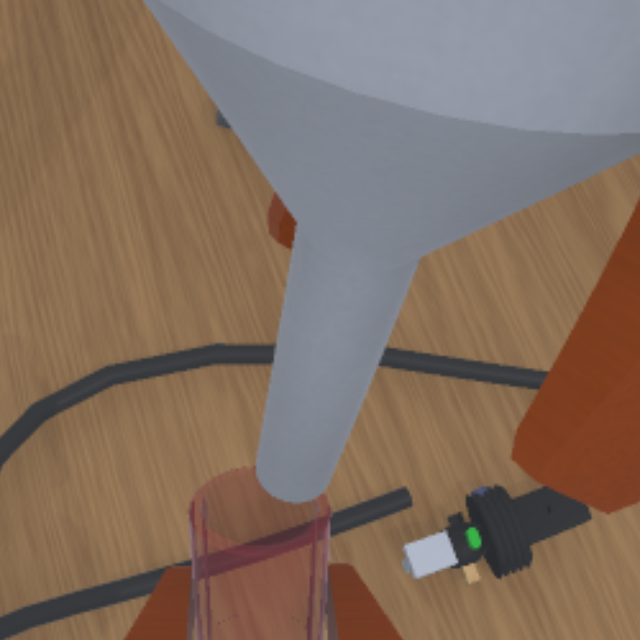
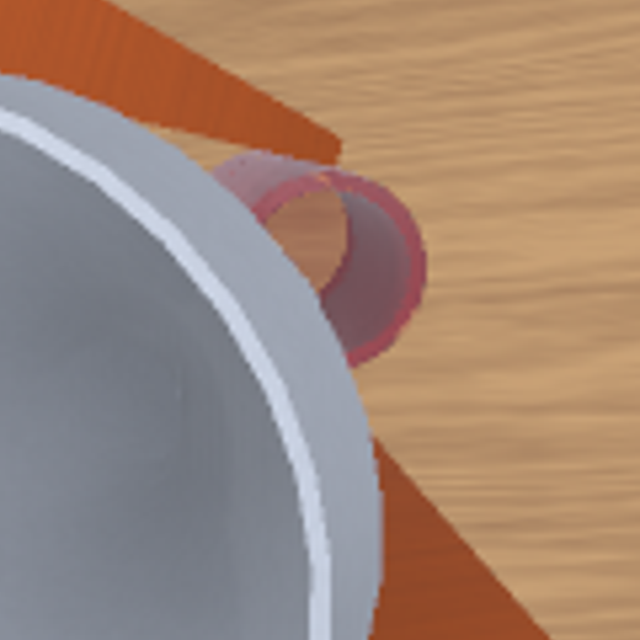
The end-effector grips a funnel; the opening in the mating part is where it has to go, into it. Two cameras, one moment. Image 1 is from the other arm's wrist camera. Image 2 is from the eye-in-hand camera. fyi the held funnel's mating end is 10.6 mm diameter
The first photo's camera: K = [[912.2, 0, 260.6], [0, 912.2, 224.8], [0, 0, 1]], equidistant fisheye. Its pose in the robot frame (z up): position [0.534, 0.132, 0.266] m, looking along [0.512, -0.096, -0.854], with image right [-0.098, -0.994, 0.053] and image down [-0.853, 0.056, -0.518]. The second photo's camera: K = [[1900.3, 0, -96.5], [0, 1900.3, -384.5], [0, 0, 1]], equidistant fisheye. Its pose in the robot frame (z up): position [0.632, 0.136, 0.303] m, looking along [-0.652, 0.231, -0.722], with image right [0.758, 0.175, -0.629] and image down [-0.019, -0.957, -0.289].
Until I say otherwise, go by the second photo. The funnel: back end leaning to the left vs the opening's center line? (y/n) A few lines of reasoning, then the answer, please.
Leading end at (269, 315)
50 mm back along its center line: (36, 452)
If it were straight, that would be at (396, 439)
The difference has a component of 354.2 px to the left
At about 18.62 px/mm, that's 354.2 / 18.62 = 19.0 mm
Its back end leans asin(19.0 / 50) = 22° that way, so its leading end points to the right
Answer: Yes
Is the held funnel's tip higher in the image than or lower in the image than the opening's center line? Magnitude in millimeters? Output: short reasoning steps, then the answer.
Leading end at (269, 315), opening at (327, 273)
Gap along the axis ≈ 9.9 mm
Pushed straight in, it lands at (252, 299)
Its miss has a component of 23.5 px toward the bottom of the picture
Scale that way ≈ 11.64 px/mm
Offset = 23.5 / 11.64 = 2.0 mm
Answer: 2.0 mm lower
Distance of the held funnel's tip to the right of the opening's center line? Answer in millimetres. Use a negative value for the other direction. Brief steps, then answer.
Leading end at (269, 315), opening at (327, 273)
Gap along the axis ≈ 9.9 mm
Pushed straight in, it lands at (252, 299)
Its miss has a component of 74.8 px to the left
Scale that way ≈ 11.78 px/mm
Offset = 74.8 / 11.78 = 6.3 mm
Answer: -6.3
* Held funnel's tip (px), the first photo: (293, 469)
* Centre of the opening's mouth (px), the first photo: (259, 506)
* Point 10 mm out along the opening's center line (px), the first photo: (259, 440)
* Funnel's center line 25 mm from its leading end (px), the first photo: (335, 325)
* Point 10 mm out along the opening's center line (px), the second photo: (348, 287)
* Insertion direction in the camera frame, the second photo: [0.05, 0.23, 0.97]
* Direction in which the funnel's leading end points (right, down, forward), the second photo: [0.43, 0.19, 0.88]
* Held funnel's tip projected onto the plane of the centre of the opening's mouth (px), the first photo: (291, 536)
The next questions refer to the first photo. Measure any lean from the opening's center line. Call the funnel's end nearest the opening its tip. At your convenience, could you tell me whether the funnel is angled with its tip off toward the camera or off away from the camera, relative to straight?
Away
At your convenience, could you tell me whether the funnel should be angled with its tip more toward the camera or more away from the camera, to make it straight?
Toward
